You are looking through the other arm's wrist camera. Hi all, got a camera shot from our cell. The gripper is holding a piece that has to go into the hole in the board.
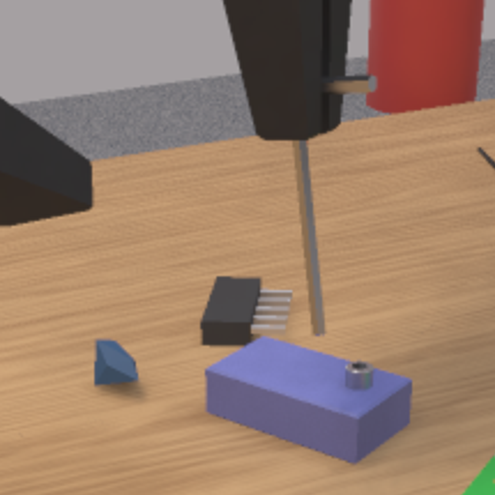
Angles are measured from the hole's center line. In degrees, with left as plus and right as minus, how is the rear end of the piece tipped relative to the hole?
+7°
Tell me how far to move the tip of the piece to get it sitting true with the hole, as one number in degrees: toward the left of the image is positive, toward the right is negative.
7°
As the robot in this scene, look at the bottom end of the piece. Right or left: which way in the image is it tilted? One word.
right
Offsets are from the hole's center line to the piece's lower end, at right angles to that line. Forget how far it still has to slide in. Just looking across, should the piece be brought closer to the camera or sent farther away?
farther away
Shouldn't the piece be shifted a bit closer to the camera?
No
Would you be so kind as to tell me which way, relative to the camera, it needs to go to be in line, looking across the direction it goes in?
Away from the camera
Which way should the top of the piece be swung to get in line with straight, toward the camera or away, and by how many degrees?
Toward the camera, 5°
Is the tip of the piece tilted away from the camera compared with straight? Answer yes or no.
no
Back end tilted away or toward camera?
away
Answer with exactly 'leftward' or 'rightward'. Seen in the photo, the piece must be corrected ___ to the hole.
rightward
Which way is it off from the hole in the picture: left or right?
Left
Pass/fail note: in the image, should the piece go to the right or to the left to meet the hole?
To the right
